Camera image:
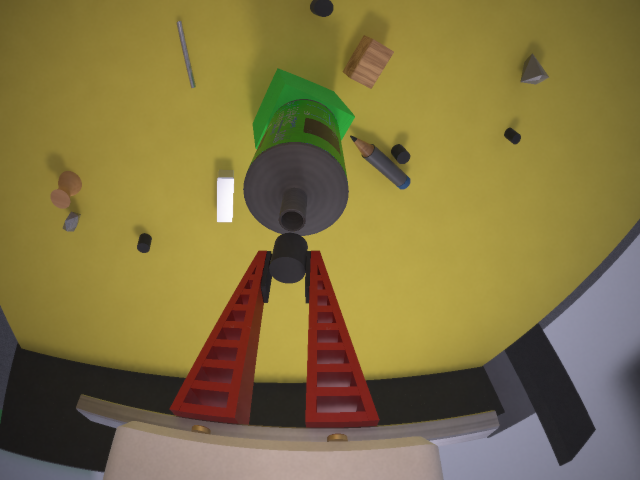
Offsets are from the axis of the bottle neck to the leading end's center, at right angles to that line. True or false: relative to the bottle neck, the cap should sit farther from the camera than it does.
False

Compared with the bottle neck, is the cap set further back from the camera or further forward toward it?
Further back

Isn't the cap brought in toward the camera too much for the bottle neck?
No
